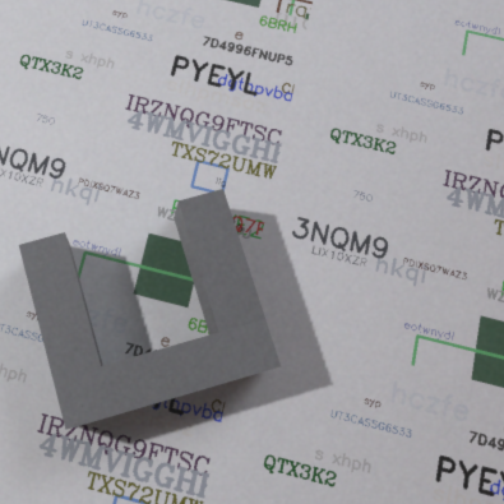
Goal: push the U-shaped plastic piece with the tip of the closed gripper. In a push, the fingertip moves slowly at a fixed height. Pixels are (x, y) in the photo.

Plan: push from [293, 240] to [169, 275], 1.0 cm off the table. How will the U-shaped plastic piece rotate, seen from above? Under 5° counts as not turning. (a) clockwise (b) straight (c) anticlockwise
c
